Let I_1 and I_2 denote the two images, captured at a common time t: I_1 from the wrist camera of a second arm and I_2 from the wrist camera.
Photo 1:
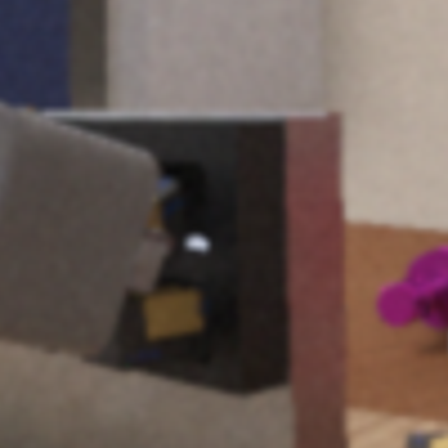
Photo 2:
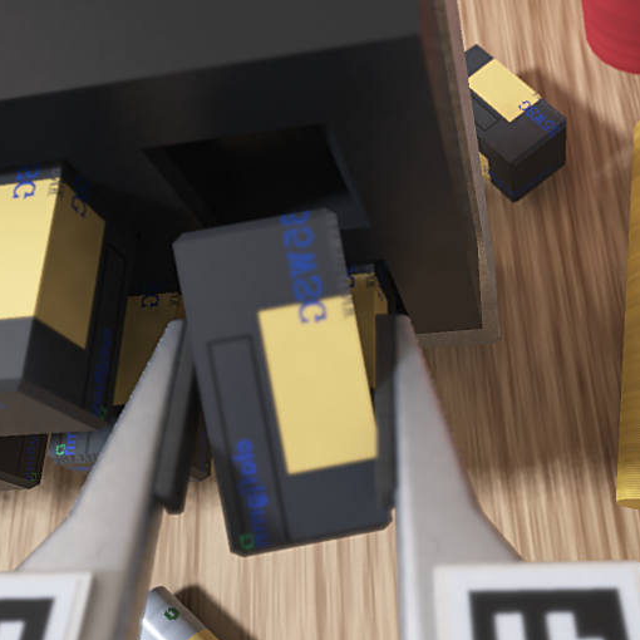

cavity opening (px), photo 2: (265, 190)
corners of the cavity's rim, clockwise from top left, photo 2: (157, 154), (318, 132), (358, 222), (222, 237)
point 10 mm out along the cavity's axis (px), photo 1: (144, 206)
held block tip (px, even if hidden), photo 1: (160, 204)
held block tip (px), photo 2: (262, 231)
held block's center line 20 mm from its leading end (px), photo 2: (295, 411)
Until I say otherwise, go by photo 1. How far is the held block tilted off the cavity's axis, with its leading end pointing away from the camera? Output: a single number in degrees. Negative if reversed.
3
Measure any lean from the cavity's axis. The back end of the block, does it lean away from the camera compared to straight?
No
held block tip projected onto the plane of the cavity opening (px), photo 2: (264, 190)
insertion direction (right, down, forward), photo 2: [0.00, -0.92, 0.38]
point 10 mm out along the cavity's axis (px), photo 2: (259, 269)
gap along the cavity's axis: 5.4 mm
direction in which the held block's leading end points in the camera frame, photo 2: [-0.18, -0.98, 0.00]
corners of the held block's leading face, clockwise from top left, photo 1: (131, 171), (179, 184), (188, 236), (141, 223)
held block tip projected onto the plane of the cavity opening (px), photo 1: (177, 202)
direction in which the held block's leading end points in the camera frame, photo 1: [0.56, -0.32, 0.77]
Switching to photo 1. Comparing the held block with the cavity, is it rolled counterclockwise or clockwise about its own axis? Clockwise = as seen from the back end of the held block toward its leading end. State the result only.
clockwise
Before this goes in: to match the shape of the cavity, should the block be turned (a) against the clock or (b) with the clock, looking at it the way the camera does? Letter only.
a
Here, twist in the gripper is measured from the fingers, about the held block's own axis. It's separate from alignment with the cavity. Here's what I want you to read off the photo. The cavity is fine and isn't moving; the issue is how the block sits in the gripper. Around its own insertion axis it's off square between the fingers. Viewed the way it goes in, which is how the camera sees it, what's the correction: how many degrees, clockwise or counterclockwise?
3 degrees counterclockwise
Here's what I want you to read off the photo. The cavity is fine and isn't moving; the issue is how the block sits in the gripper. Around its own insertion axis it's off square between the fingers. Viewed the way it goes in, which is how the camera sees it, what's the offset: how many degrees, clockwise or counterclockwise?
3 degrees clockwise
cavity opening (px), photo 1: (177, 202)
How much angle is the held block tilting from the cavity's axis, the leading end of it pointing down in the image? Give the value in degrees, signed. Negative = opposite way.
-24
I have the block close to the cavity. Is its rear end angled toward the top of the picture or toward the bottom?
Bottom
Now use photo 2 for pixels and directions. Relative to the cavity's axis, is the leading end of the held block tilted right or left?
left
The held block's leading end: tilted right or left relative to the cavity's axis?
left
